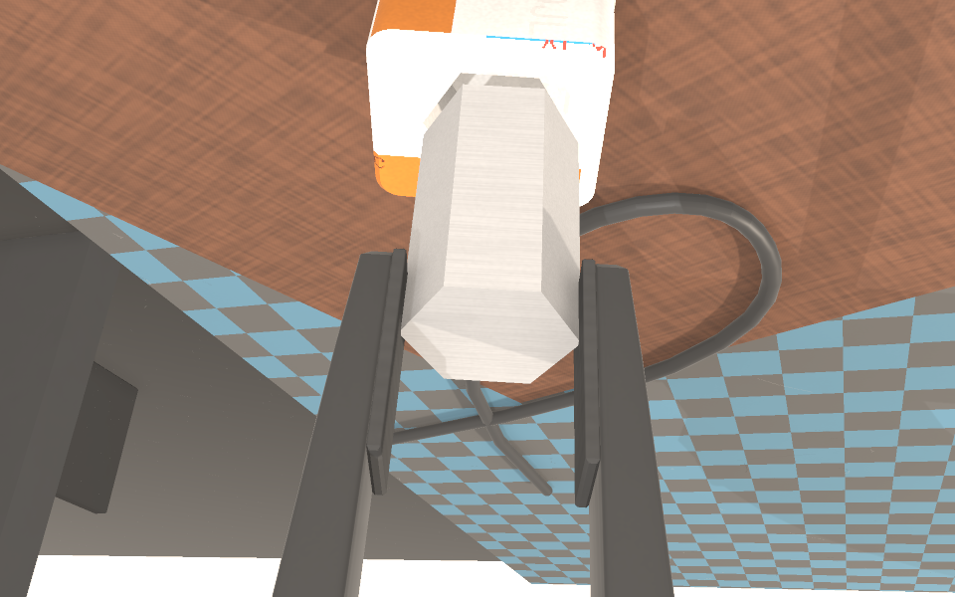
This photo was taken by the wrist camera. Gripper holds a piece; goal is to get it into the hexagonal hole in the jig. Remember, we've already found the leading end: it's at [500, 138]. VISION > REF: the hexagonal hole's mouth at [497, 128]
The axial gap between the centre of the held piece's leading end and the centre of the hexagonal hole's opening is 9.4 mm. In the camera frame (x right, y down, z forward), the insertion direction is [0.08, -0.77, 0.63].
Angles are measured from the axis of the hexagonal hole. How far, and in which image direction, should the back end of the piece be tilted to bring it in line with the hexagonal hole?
2° to the left
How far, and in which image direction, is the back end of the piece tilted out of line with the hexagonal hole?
2° to the right
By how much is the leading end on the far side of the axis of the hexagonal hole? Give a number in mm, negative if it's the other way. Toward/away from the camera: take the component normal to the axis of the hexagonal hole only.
-5.7
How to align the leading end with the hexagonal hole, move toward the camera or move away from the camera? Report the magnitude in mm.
Away, 5.7 mm
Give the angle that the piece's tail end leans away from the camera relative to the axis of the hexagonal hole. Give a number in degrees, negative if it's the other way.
2
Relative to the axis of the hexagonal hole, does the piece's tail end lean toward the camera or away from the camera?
Away
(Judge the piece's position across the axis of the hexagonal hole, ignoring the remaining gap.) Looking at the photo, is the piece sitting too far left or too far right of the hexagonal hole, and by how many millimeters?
Too far right, 0.8 mm
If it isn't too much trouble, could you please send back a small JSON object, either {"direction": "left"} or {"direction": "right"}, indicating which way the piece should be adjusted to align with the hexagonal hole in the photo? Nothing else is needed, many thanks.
{"direction": "left"}
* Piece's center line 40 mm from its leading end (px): [490, 328]
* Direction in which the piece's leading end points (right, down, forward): [0.06, -0.79, 0.61]
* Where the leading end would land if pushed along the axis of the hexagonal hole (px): [504, 103]
